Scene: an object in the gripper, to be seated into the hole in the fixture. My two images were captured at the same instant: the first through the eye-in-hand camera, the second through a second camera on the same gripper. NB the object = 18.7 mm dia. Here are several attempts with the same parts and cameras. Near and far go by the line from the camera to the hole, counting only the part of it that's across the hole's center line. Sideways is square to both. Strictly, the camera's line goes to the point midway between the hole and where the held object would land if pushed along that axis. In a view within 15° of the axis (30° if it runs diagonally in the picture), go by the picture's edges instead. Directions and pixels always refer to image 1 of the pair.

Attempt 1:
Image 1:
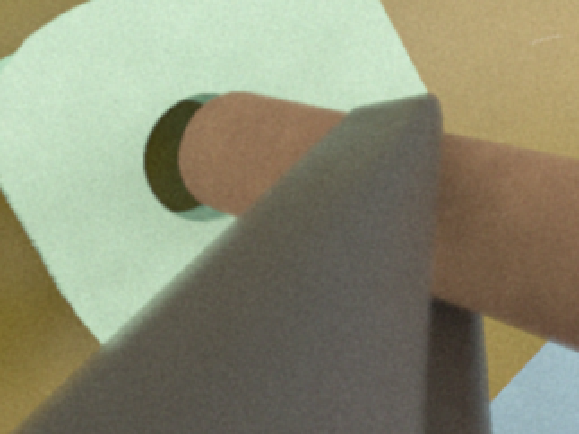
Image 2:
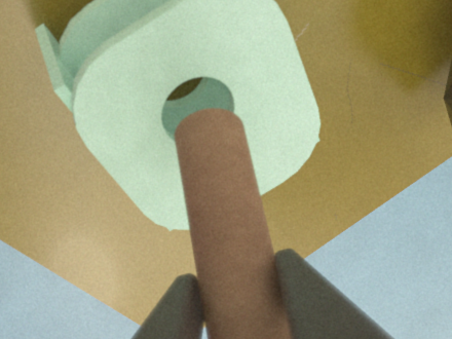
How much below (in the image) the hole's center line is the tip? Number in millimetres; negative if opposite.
-1
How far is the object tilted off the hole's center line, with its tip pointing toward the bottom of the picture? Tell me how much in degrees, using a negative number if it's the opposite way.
-8

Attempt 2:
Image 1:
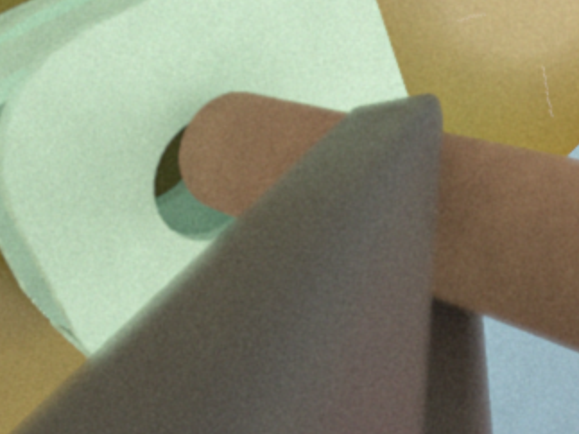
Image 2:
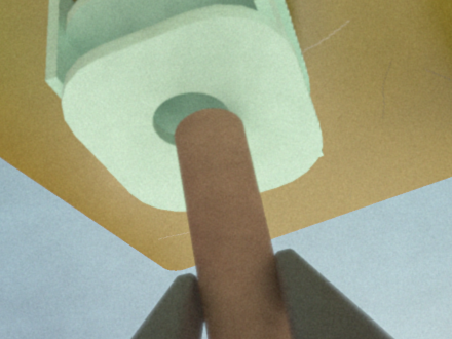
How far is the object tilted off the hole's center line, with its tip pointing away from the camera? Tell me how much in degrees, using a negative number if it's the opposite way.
2

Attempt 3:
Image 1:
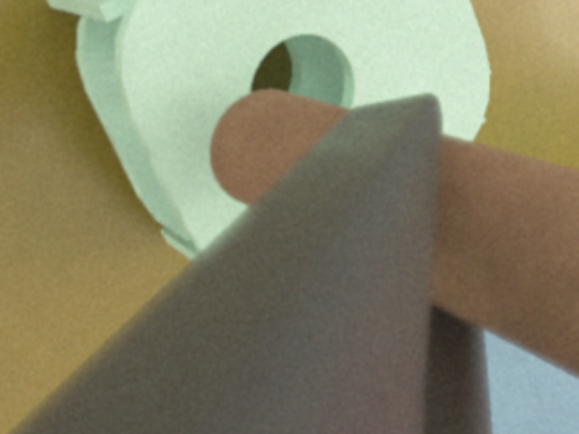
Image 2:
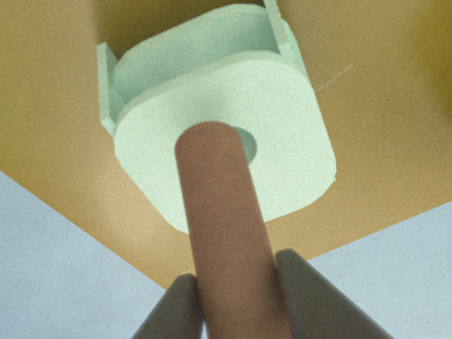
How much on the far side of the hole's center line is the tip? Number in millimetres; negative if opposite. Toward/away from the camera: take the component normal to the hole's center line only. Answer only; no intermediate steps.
-9
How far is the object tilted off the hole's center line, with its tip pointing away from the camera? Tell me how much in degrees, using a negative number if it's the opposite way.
2

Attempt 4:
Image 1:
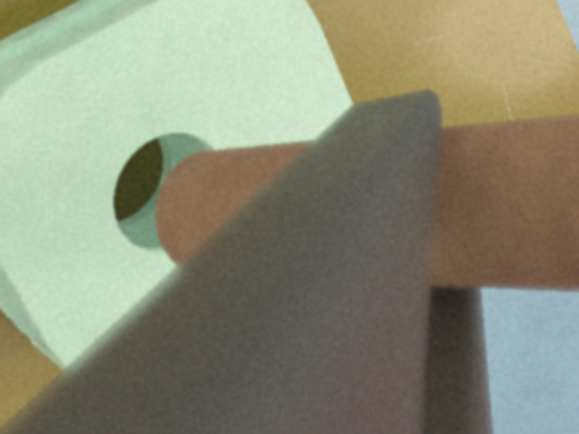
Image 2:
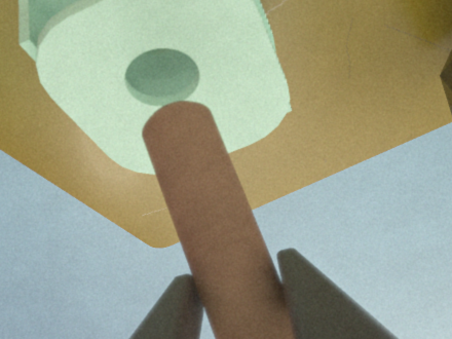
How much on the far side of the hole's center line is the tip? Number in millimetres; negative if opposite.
-4
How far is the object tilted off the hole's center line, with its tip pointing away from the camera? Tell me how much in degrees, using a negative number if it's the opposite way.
-1

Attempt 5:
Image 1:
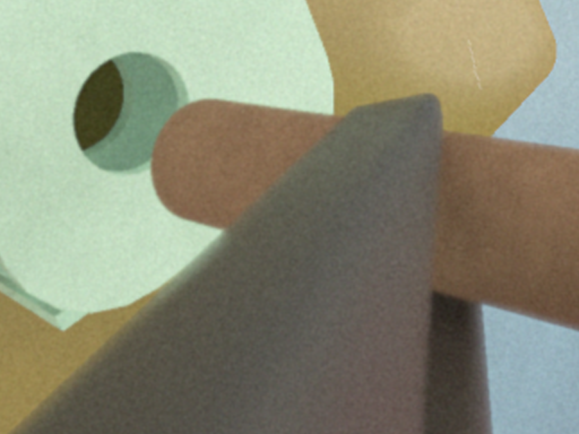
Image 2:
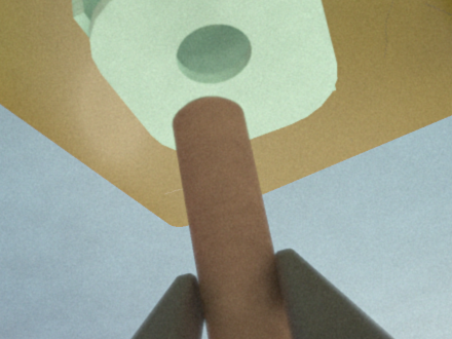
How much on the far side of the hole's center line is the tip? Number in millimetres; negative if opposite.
3
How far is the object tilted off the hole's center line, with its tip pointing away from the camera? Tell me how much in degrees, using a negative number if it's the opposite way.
-4

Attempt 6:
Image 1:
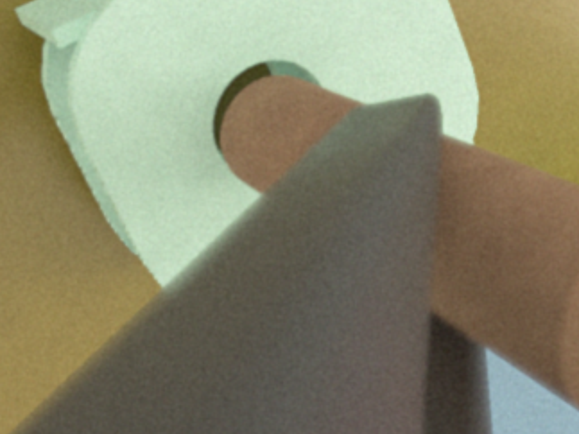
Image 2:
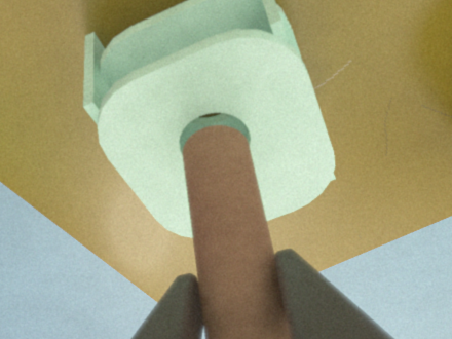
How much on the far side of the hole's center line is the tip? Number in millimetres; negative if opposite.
-1
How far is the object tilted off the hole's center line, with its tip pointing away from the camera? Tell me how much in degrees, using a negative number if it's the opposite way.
0
